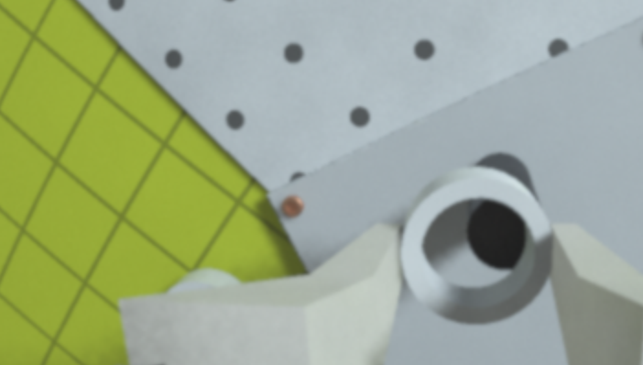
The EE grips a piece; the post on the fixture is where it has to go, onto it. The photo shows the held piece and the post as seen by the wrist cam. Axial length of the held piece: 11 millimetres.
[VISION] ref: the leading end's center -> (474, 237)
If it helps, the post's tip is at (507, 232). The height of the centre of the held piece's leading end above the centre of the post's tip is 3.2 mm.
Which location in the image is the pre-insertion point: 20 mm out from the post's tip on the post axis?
(511, 267)
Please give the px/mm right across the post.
5.1
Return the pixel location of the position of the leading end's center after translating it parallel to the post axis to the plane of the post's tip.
(474, 232)
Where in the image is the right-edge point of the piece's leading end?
(544, 230)
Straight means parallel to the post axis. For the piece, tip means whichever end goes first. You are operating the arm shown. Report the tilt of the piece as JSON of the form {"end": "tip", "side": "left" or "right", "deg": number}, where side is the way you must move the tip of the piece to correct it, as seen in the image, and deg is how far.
{"end": "tip", "side": "right", "deg": 4}
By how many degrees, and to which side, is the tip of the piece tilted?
4° to the left
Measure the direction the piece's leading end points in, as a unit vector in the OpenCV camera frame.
[-0.08, -0.21, 0.98]
